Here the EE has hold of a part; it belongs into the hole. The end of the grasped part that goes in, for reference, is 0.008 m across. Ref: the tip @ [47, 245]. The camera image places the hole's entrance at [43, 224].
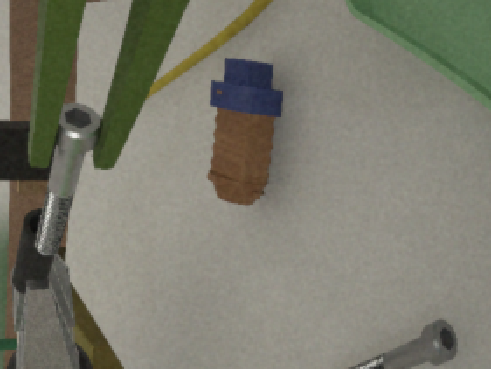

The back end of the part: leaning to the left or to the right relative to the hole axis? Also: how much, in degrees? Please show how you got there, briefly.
Tip at [47, 245]
50 mm back along its center line: [74, 133]
If it were straight, that would be at [75, 137]
The difference has a component of 2.0 px to the left
At about 4.07 px/mm, that's 2.0 / 4.07 = 0.5 mm
Its back end leans asin(0.5 / 50) = 1° that way, so its tip points to the right
=> left, 1 degree
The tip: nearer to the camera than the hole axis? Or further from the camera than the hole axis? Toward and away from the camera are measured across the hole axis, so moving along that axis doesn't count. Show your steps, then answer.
Tip at [47, 245], hole at [43, 224]
Gap along the axis ≈ 1.2 mm
Pushed straight in, it lands at [46, 247]
Its miss has a component of 21.4 px nearer to the camera
Scale that way ≈ 2.57 px/mm
Offset = 21.4 / 2.57 = 8.3 mm
=> nearer
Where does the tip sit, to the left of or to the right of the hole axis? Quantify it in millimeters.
right, 3.0 mm
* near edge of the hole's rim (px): [40, 236]
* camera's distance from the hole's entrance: 18.9 cm
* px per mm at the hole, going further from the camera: 2.5
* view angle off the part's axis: 35 degrees
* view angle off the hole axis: 36 degrees
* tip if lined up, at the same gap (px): [43, 222]
